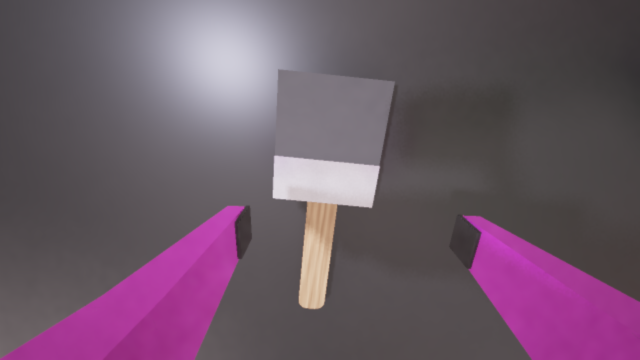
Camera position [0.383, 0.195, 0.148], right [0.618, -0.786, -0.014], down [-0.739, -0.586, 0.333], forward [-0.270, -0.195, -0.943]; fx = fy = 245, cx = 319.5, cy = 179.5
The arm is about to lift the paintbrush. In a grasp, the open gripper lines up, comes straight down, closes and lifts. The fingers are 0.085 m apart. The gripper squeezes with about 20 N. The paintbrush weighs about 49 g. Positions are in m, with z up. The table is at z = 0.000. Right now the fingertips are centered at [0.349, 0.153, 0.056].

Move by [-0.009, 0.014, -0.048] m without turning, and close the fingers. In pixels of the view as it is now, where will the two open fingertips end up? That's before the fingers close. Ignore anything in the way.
[246, 180] and [386, 186]

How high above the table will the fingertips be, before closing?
0.008 m

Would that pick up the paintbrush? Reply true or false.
true

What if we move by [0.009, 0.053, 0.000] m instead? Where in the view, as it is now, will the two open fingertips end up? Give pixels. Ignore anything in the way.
[142, 126] and [372, 135]

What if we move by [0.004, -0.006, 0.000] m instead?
[268, 223] and [468, 232]
